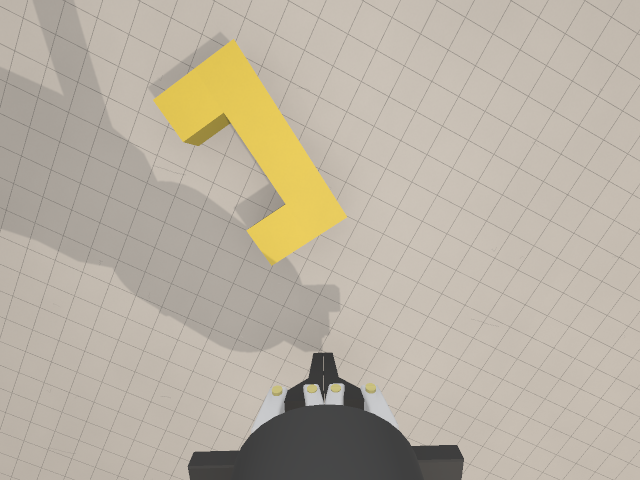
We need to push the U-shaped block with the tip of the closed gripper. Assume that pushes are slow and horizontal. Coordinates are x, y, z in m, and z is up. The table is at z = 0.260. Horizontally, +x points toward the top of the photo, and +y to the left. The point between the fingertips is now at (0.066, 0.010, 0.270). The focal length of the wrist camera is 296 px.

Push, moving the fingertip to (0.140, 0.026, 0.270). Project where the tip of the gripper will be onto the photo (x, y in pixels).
(291, 223)

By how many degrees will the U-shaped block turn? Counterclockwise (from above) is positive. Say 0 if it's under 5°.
0

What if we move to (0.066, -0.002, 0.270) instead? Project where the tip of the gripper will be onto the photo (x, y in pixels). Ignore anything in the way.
(346, 361)
